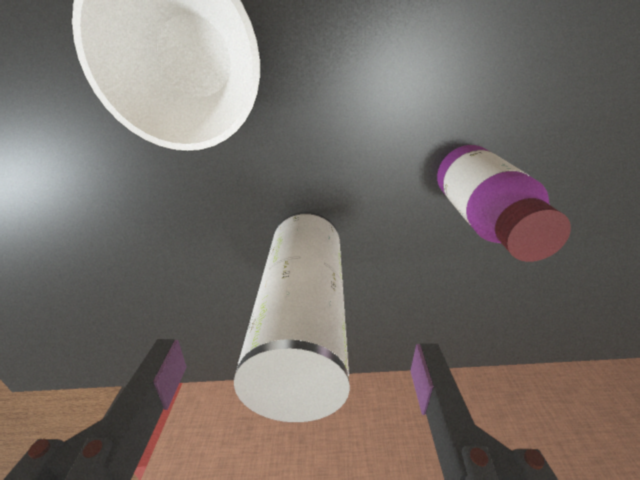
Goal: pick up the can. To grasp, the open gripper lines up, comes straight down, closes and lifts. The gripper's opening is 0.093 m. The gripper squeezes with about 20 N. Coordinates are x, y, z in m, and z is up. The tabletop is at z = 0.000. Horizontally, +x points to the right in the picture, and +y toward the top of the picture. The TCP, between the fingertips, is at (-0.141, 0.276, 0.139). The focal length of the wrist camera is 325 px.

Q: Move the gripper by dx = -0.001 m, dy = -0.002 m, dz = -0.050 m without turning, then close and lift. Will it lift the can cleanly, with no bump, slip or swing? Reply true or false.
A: false
